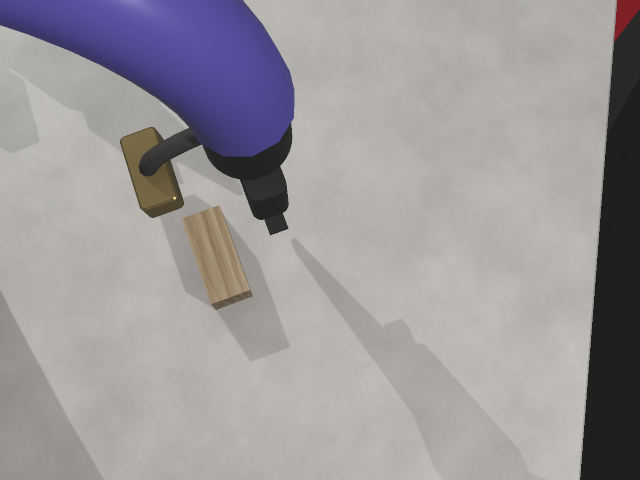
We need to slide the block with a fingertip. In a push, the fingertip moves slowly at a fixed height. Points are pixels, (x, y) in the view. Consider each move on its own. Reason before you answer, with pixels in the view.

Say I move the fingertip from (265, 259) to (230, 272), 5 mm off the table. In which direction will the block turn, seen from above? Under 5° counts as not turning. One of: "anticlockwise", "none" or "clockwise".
Center of mass: (217, 258)
Looking along the push, its line passes 14 mm left of the center of mass.
Pushing on the left turns it clockwise.
Answer: clockwise

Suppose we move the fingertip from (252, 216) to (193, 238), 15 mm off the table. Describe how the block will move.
Center of mass: (217, 258)
Looking along the push, its line passes 26 mm right of the center of mass.
Pushing on the right turns it counterclockwise.
Answer: It slides, and turns counterclockwise by about 40° (seen from above).
